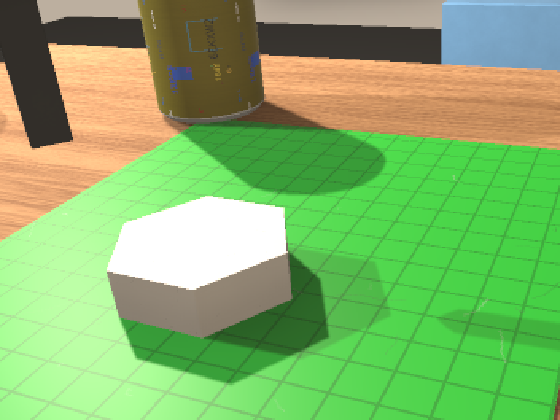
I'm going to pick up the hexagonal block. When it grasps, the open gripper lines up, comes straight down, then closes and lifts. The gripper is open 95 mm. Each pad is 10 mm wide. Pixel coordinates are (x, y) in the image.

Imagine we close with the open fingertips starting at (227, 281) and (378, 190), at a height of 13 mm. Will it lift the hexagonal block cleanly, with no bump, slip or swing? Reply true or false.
false
